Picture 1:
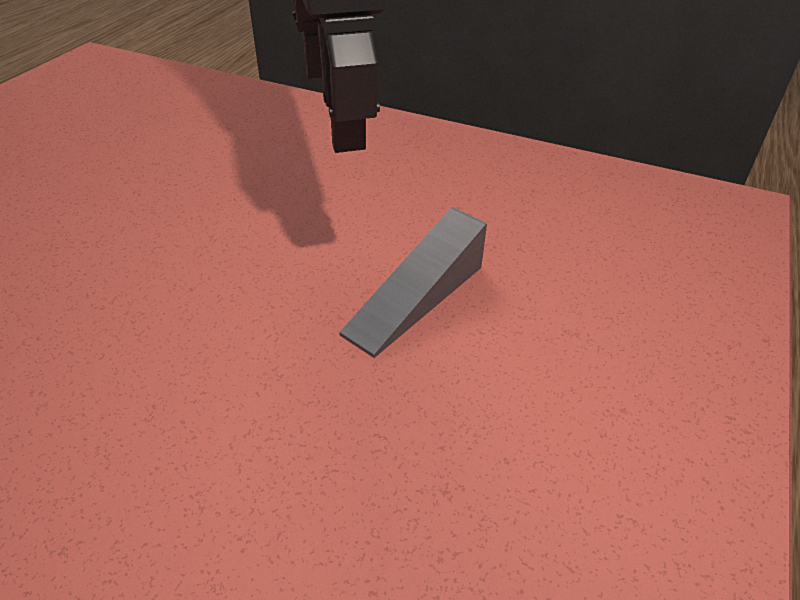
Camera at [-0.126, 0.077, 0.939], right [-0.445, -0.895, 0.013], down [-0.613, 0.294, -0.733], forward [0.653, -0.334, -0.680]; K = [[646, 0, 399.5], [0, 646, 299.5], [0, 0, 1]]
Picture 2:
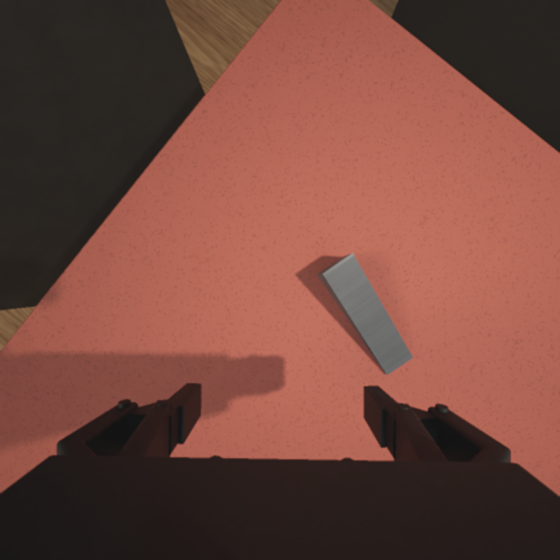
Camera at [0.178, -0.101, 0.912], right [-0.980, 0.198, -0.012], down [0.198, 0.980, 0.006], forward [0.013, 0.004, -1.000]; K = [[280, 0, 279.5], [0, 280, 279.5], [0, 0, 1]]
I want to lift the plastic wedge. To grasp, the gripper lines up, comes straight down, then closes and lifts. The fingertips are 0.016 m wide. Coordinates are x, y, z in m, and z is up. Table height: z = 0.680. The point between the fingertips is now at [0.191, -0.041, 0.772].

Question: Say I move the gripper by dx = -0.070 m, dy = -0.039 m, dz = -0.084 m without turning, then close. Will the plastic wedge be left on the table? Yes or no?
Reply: No

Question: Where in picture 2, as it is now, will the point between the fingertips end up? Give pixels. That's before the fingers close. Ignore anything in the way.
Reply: [359, 289]

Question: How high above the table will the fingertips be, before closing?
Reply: 0.008 m
